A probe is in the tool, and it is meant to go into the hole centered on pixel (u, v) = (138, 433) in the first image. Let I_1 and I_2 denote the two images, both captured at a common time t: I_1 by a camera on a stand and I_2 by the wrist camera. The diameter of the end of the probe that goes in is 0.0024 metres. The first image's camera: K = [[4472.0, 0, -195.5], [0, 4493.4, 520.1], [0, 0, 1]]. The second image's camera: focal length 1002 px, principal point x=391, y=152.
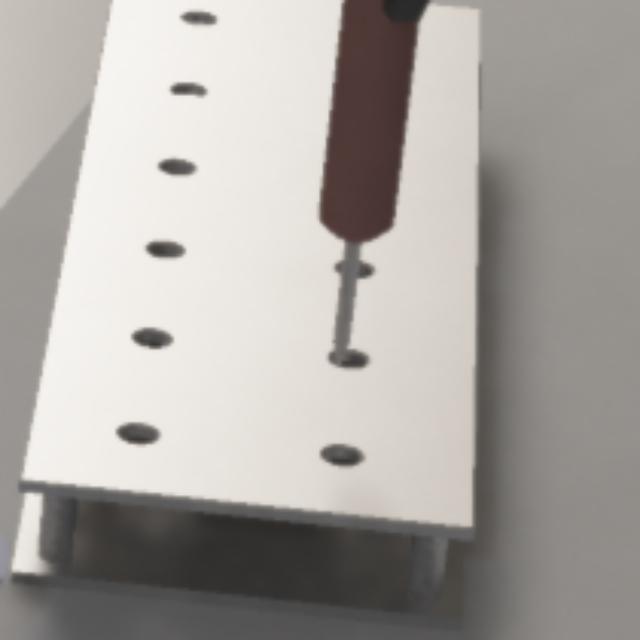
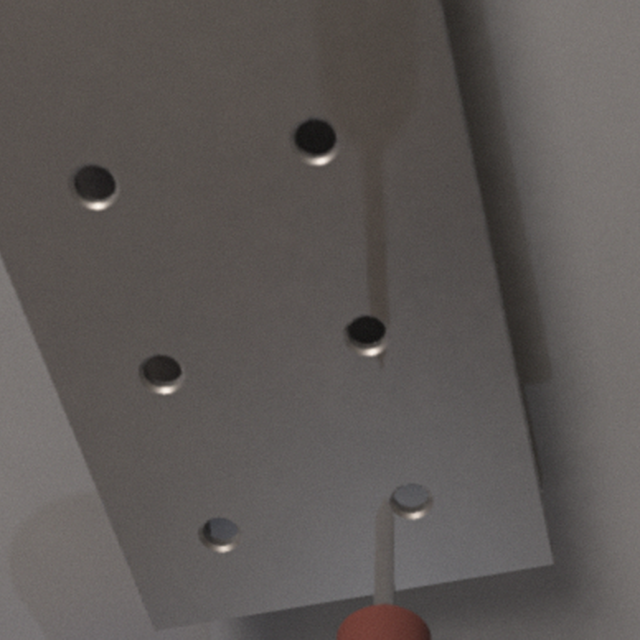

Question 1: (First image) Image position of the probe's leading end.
x=338, y=365

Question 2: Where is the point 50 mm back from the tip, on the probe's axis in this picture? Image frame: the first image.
x=378, y=34

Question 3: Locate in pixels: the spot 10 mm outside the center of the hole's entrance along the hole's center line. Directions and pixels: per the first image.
x=144, y=370

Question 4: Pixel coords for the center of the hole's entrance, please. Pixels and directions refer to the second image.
x=220, y=534

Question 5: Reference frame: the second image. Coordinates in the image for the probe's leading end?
x=385, y=498

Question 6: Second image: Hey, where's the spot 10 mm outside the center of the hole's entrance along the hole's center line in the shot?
x=208, y=588

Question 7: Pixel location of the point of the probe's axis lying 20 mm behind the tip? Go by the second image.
x=384, y=621

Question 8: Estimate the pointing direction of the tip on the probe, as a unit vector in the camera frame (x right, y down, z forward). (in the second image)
[0.00, -0.37, 0.93]

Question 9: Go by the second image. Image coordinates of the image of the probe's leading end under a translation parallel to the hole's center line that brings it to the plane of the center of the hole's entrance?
x=385, y=453

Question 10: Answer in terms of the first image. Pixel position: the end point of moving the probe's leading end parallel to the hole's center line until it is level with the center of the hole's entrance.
x=331, y=422

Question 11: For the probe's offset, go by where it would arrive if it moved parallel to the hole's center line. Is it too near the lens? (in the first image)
No

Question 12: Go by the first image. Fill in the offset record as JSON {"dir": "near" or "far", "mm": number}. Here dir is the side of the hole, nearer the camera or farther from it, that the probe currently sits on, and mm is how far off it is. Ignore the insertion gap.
{"dir": "far", "mm": 9}

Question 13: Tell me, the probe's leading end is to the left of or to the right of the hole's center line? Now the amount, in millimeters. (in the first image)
Right, 27 mm

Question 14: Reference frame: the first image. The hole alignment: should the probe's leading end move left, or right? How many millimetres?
Left, 27 mm

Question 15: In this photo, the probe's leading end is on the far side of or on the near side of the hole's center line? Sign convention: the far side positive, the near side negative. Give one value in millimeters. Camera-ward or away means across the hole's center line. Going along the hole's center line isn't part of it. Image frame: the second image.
-18
